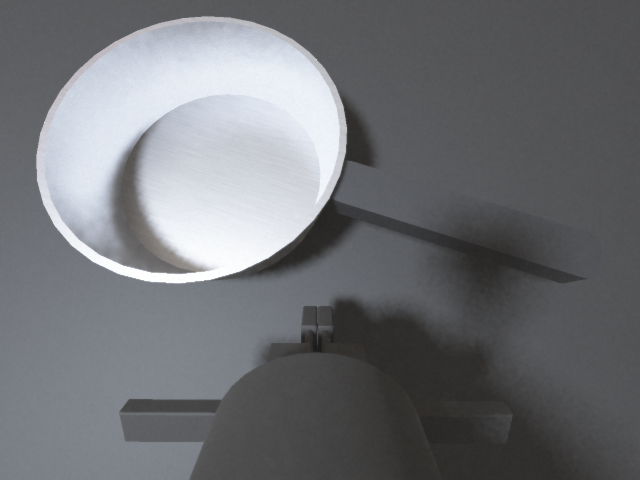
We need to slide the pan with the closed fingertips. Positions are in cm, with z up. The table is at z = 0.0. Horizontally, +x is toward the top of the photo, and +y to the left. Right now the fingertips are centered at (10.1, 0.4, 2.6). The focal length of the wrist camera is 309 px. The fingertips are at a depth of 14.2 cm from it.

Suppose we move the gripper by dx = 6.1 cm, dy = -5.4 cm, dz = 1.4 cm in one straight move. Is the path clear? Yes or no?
No
